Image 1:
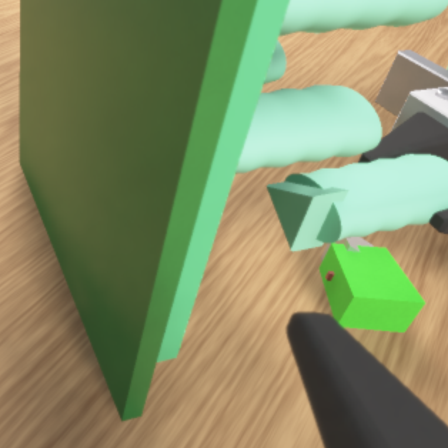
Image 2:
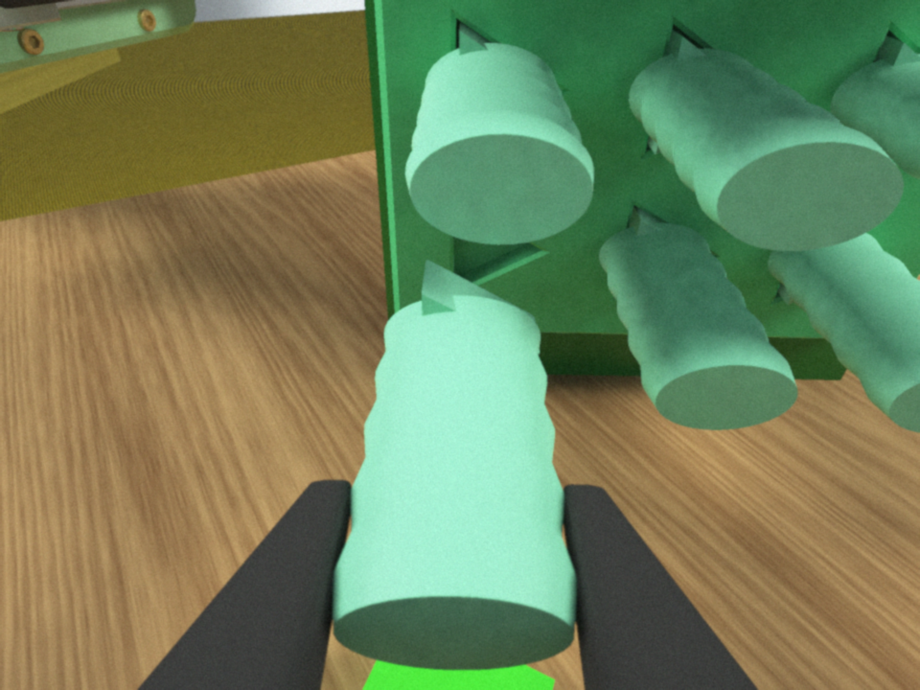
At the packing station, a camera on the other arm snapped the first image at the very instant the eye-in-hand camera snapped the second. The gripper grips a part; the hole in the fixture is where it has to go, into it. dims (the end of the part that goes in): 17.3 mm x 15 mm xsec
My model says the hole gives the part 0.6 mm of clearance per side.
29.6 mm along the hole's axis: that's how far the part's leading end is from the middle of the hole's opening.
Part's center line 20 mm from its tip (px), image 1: [359, 198]
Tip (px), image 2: [463, 312]
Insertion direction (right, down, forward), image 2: [0.01, -0.62, 0.79]
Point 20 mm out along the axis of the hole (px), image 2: [485, 312]
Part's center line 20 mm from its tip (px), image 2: [460, 412]
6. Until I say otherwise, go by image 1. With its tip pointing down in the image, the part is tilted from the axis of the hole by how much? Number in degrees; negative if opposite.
0
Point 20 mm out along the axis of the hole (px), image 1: [237, 228]
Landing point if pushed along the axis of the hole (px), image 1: [175, 231]
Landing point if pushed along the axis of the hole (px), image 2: [464, 217]
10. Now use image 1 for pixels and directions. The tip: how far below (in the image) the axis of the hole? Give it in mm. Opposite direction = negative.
-2
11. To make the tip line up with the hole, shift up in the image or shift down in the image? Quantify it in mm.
2 mm down
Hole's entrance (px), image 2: [483, 250]
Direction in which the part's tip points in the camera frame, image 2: [0.01, -0.61, 0.79]
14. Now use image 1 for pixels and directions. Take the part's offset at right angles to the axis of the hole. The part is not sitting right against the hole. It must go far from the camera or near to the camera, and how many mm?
Far from the camera, by 7 mm.
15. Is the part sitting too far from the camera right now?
No
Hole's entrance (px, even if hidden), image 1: [162, 242]
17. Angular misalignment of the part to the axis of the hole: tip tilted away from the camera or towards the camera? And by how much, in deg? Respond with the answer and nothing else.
1° away
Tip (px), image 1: [289, 211]
